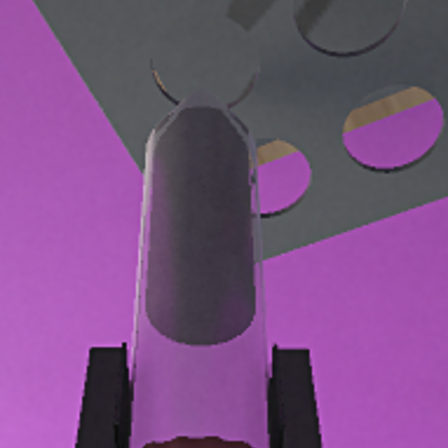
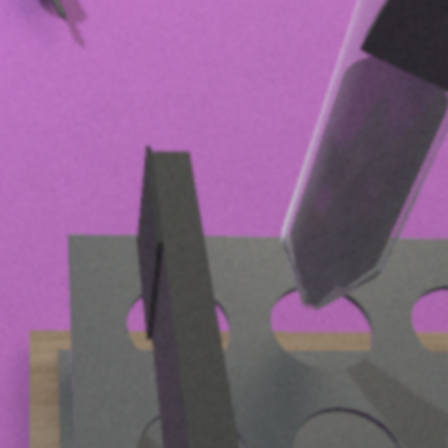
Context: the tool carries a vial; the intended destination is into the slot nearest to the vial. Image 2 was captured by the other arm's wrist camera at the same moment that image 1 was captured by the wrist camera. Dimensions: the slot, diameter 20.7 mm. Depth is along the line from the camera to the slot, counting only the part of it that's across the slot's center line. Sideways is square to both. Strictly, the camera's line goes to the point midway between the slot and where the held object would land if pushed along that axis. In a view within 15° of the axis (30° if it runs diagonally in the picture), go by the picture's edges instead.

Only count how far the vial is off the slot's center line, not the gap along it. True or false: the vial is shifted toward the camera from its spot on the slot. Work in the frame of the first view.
False
